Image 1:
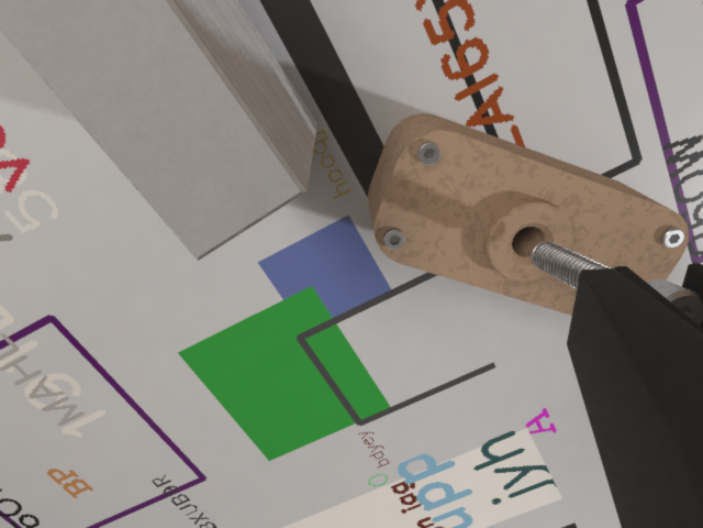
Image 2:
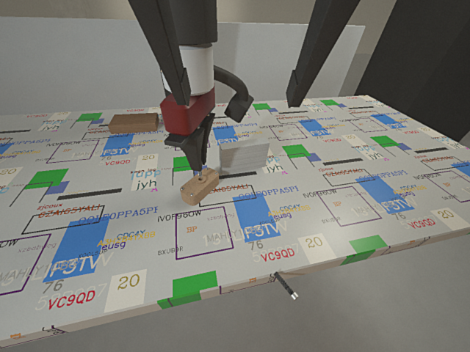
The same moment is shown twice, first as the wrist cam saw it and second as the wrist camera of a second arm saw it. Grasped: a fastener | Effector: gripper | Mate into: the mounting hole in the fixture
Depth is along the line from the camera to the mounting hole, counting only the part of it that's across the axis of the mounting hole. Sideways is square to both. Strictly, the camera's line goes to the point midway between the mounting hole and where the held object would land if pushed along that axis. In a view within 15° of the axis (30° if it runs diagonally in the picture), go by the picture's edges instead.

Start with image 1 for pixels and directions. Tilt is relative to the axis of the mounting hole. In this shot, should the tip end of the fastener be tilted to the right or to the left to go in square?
It should be tilted to the right.
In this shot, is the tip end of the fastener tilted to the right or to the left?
It's tilted to the left.
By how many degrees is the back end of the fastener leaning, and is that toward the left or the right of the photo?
13°, toward the right.
